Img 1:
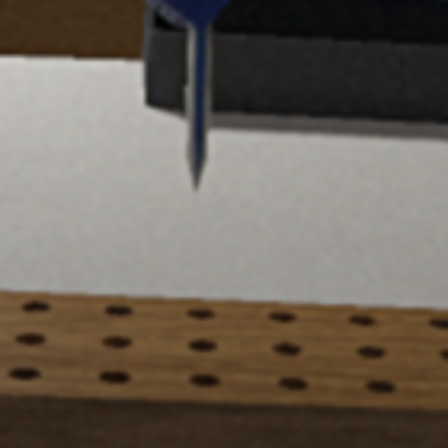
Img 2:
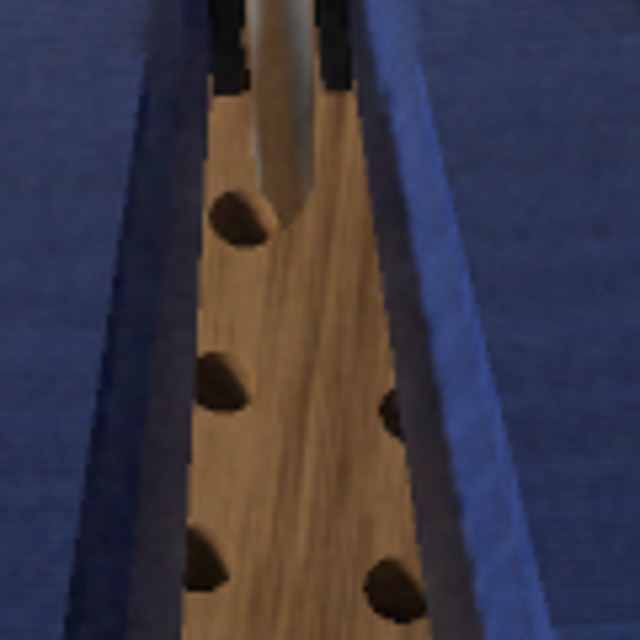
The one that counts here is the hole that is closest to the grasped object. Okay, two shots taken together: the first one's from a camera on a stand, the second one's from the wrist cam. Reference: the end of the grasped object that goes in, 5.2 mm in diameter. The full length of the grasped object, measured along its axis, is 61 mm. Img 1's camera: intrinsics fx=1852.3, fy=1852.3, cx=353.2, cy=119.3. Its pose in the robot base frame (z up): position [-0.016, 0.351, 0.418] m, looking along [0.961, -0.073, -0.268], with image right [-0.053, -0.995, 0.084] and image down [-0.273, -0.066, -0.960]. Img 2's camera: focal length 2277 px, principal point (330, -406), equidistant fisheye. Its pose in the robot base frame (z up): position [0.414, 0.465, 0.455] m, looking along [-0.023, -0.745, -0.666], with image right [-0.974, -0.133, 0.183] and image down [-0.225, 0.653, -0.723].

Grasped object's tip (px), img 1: (195, 191)
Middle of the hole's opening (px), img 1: (202, 345)
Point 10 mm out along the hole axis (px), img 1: (205, 307)
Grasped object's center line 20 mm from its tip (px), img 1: (198, 106)
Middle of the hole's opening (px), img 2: (221, 381)
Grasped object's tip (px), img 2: (287, 224)
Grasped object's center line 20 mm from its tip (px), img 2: (282, 100)
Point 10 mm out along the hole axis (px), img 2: (235, 337)
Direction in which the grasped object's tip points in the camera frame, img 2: [0.01, 0.73, 0.68]
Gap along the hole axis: 39 mm
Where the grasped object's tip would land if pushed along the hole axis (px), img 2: (223, 417)
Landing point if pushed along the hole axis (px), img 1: (186, 346)
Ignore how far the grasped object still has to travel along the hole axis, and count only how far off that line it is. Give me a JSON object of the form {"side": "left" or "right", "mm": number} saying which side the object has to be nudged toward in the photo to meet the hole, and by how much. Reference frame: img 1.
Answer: {"side": "right", "mm": 4}
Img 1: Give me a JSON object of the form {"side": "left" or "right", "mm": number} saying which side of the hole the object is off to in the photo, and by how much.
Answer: {"side": "left", "mm": 4}
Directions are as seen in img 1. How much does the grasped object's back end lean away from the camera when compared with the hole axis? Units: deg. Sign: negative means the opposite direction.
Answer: 10.7
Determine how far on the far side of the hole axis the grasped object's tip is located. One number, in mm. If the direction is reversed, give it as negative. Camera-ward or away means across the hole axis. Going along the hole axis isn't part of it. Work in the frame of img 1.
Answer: -1
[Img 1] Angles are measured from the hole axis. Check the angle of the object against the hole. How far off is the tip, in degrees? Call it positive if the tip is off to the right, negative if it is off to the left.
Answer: +1.9°
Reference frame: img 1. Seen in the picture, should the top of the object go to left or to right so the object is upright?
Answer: right
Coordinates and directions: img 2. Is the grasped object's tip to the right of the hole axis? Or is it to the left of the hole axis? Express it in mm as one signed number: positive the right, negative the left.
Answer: 1
